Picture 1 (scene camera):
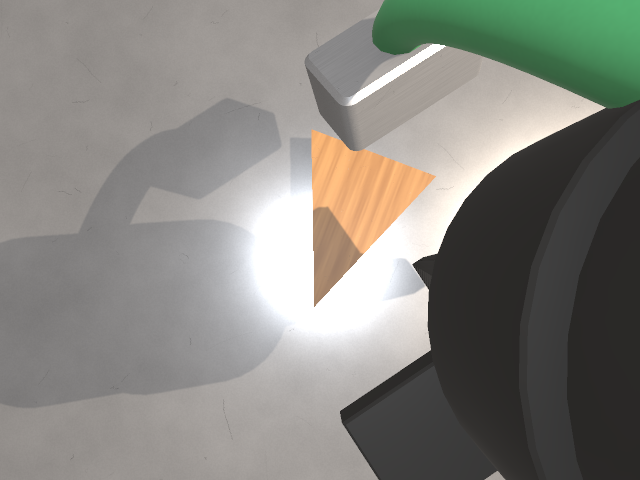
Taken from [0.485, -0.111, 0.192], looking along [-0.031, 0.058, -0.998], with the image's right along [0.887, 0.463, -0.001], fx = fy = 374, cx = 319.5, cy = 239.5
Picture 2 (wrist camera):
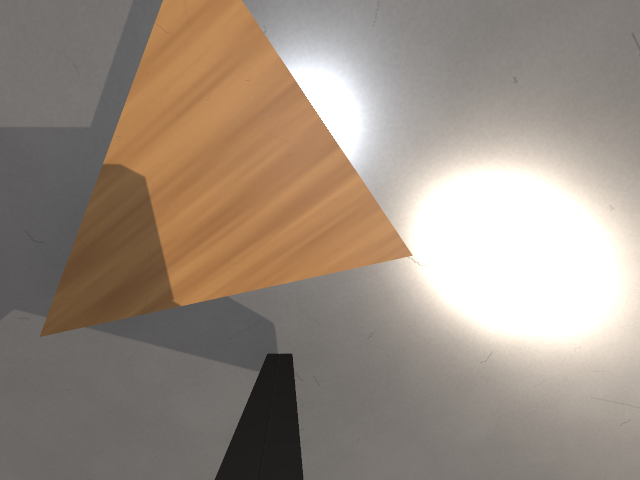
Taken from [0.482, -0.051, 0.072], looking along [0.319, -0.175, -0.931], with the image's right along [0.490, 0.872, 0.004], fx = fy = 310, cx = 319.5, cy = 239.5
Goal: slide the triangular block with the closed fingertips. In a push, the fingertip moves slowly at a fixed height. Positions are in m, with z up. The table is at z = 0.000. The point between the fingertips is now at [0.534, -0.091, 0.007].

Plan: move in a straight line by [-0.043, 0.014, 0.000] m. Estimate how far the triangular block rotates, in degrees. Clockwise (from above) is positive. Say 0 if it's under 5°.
0

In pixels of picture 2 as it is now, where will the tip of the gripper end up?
[232, 218]
